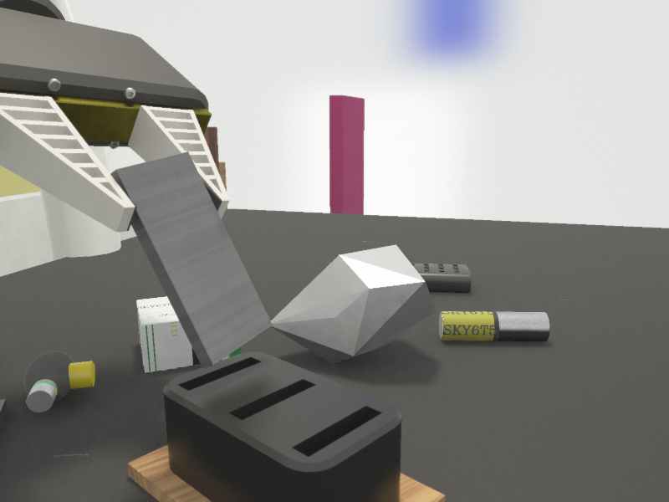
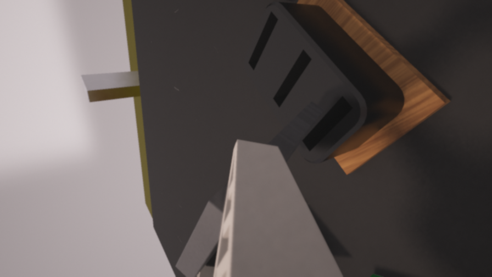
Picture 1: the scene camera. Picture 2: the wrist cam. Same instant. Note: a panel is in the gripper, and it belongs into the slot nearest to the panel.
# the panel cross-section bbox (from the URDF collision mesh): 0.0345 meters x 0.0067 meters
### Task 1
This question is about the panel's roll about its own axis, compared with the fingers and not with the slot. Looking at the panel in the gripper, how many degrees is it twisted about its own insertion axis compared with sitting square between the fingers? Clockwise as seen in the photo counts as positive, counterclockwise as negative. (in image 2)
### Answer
2°

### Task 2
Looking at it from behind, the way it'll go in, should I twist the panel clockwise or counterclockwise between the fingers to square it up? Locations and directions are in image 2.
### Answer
counterclockwise

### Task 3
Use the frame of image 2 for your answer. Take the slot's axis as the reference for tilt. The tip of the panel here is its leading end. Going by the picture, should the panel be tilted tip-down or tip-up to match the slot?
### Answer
tip-down

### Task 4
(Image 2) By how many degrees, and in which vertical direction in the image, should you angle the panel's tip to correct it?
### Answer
16° down

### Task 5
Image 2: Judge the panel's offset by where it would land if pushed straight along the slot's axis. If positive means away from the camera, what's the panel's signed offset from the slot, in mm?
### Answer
+7.5 mm

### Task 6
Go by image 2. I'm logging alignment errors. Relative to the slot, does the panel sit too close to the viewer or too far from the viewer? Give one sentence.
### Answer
It sits too far from the viewer.

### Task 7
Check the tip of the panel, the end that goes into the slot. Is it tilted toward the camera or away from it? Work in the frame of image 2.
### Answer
Away from it

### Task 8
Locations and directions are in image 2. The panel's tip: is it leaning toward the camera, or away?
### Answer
away

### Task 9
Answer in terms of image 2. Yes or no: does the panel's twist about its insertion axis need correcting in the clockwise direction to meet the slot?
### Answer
Yes

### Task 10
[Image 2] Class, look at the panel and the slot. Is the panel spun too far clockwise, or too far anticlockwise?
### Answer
anticlockwise

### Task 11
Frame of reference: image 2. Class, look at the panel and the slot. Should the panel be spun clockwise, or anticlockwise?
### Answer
clockwise
